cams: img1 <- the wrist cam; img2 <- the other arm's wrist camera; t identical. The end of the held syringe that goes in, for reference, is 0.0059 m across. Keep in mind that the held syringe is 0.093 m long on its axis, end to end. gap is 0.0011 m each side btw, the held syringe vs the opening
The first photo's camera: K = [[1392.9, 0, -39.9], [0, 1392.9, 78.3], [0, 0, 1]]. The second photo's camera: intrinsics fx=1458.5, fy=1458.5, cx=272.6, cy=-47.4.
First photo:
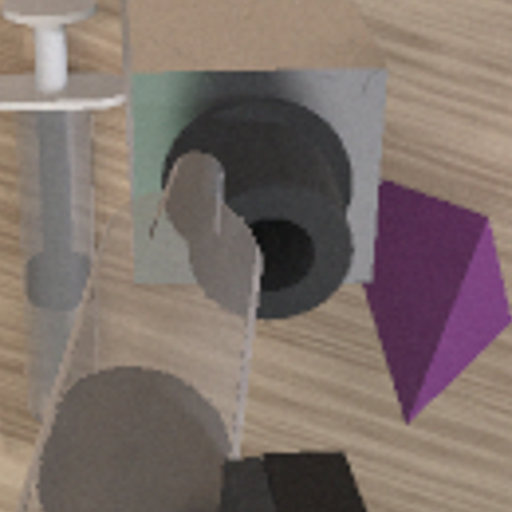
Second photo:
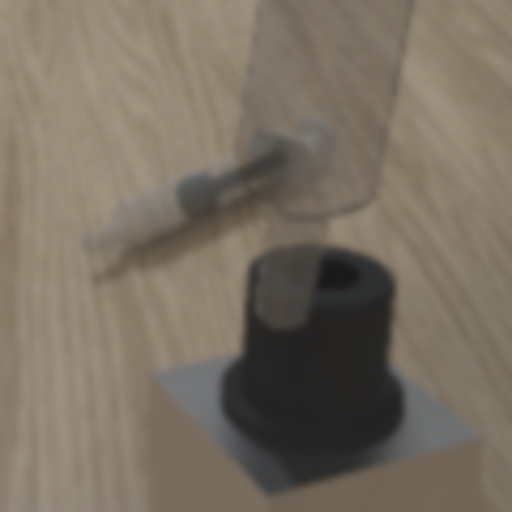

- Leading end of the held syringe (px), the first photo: [197, 174]
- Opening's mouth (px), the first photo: [271, 255]
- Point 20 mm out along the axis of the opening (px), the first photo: [299, 385]
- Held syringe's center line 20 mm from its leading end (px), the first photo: [172, 293]
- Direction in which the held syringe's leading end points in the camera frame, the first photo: [0.25, -0.41, 0.88]
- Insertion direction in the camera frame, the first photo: [0.09, -0.42, 0.90]
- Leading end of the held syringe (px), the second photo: [281, 313]
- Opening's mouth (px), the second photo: [321, 273]
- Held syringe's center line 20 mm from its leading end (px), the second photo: [313, 126]
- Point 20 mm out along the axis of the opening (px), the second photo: [336, 85]
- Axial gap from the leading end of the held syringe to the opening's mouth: 0.5 mm
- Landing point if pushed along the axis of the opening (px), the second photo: [280, 318]
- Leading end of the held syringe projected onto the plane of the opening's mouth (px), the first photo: [197, 172]

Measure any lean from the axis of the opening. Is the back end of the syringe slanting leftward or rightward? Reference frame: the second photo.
It slants rightward.

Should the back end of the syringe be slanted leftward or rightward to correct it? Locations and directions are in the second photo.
It should be slanted leftward.

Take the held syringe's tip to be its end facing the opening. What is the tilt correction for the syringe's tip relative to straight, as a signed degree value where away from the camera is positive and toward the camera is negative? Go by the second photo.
-8°

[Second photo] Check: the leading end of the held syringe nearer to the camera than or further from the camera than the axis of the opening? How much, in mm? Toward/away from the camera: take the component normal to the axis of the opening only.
Nearer, 10.8 mm

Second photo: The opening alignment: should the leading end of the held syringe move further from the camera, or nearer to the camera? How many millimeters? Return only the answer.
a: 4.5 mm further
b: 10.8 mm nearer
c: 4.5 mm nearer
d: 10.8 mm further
d
